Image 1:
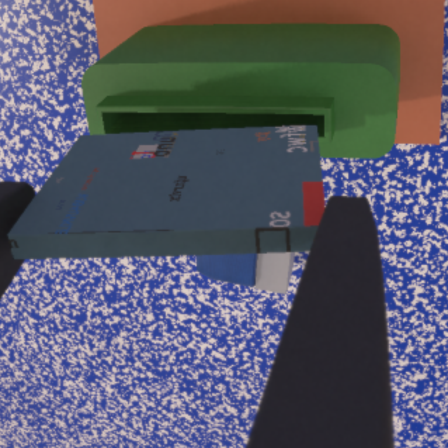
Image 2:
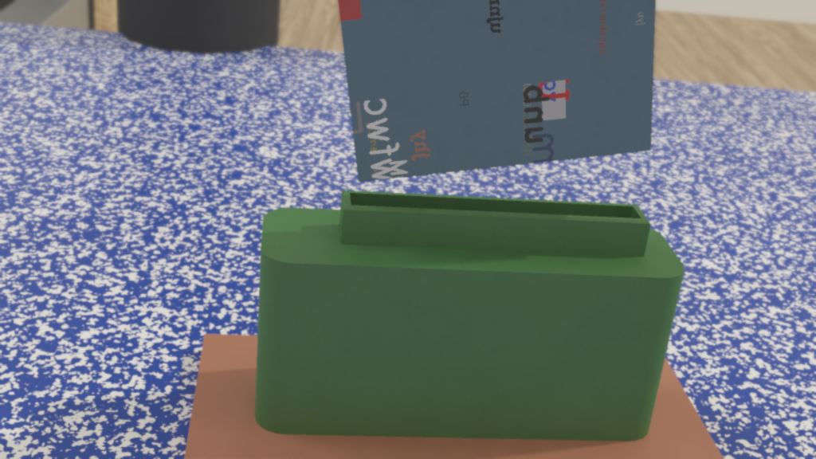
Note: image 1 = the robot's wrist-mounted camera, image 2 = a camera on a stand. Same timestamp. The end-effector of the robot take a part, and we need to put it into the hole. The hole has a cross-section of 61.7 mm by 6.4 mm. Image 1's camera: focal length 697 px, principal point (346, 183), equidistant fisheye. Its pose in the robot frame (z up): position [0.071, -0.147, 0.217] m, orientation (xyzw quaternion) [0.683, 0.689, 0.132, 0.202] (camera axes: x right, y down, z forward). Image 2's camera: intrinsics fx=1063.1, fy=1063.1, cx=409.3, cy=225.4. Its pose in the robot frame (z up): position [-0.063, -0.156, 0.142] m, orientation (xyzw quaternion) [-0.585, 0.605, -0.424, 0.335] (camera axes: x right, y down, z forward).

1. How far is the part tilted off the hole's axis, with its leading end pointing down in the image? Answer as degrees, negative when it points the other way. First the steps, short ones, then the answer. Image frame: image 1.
Leading end at (196, 139)
50 mm back along its center line: (164, 235)
If it were straight, that would be at (122, 246)
The difference has a component of 11.7 px up in the image
At about 4.58 px/mm, that's 11.7 / 4.58 = 2.6 mm
Its tail end leans asin(2.6 / 50) = 3° that way, so its leading end points down in the image
Answer: 3

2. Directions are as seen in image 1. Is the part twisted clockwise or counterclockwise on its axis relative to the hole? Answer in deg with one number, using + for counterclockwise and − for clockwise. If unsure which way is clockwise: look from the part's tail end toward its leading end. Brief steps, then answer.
Across its leading end, its midline runs from (81, 144) to (317, 134)
Matched to the hole, that would run from (82, 145) to (317, 134)
So it's rolled about 0°
Answer: 0

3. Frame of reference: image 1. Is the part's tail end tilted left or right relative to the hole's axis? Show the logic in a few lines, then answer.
Leading end at (196, 139)
50 mm back along its center line: (164, 235)
If it were straight, that would be at (122, 246)
The difference has a component of 42.2 px right
At about 4.89 px/mm, that's 42.2 / 4.89 = 8.6 mm
Its tail end leans asin(8.6 / 50) = 10° that way, so its leading end points left
Answer: Right

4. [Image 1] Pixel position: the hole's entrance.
(208, 124)

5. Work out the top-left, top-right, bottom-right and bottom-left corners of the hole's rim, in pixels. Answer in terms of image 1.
(101, 112), (324, 114), (324, 137), (104, 133)

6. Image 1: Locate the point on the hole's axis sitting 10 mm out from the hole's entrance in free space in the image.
(197, 139)

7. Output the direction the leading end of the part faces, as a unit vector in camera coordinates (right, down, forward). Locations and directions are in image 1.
[-0.07, -0.41, 0.91]

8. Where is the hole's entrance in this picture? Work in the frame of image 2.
(496, 205)

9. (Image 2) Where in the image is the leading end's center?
(503, 161)

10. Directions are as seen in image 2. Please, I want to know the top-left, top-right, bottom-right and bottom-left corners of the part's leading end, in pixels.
(357, 171), (643, 140), (651, 151), (358, 182)

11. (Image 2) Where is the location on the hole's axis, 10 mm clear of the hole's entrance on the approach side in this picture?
(502, 161)

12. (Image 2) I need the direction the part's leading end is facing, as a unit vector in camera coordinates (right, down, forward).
[0.08, 0.88, 0.47]

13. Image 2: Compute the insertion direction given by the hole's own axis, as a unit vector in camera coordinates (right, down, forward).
[-0.09, 0.91, 0.41]

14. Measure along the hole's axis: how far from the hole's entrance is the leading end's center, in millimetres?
10.1 mm

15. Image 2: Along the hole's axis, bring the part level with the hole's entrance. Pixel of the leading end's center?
(497, 205)

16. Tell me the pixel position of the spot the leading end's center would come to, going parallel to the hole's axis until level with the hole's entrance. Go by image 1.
(207, 124)

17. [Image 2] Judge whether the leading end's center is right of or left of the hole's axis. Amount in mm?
0.2 mm right
